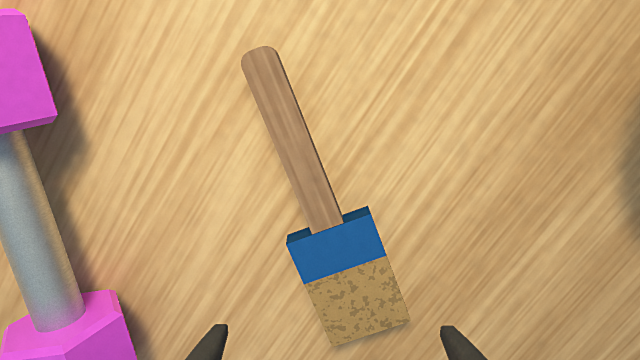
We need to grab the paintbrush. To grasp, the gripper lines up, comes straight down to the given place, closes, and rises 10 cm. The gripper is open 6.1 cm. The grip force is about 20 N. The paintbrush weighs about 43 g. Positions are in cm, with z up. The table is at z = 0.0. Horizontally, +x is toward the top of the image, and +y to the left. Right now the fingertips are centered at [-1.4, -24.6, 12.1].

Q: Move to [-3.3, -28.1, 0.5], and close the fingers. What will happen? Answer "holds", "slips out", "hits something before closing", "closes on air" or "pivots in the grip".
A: hits something before closing
